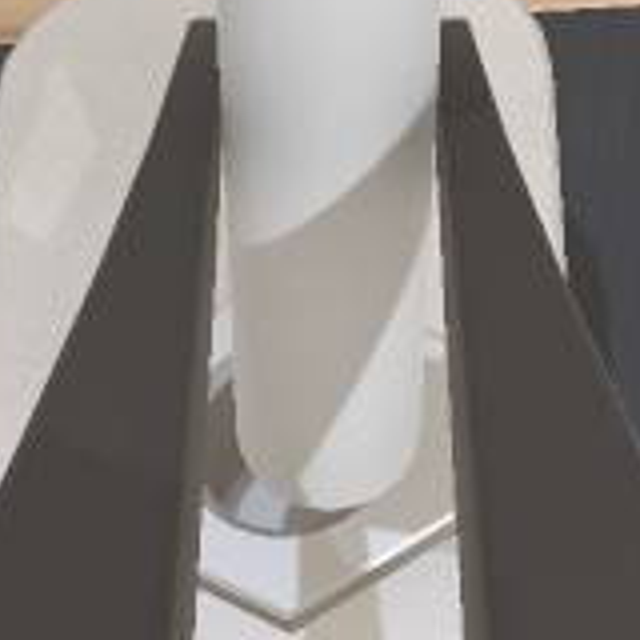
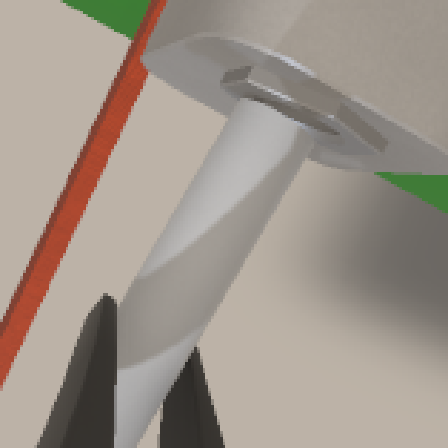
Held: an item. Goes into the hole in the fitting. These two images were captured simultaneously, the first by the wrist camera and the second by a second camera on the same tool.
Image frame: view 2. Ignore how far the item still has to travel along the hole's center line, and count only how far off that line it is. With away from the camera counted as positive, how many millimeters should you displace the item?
1 mm
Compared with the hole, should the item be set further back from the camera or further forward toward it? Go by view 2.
Further back
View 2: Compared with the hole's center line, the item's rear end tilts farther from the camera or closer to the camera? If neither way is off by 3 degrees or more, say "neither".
neither
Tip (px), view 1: (328, 423)
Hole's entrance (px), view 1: (287, 433)
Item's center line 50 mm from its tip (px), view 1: (329, 29)
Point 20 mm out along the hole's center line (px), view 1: (258, 297)
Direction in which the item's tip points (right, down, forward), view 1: [-0.02, 0.67, 0.75]
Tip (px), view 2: (277, 121)
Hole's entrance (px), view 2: (298, 121)
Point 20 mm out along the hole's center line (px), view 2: (243, 237)
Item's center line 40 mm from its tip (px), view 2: (146, 343)
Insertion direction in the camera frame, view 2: [0.43, -0.90, -0.03]
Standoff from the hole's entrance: 2 mm
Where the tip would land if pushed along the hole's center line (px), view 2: (281, 111)
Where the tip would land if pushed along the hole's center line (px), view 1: (330, 434)
